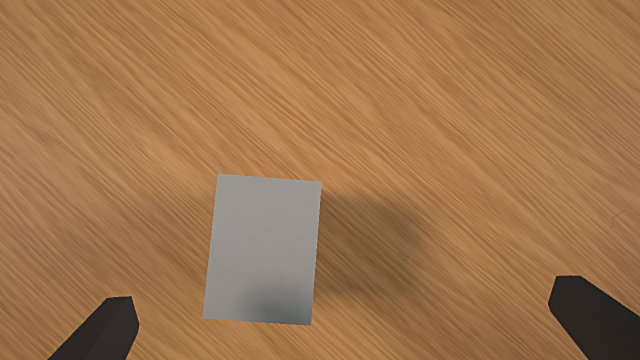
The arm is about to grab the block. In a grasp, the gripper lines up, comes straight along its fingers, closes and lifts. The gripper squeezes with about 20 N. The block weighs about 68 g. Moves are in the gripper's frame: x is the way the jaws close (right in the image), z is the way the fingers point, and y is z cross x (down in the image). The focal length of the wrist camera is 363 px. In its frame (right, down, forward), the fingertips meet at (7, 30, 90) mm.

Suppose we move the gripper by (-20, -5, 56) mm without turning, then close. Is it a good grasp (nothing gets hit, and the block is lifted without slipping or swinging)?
Yes.
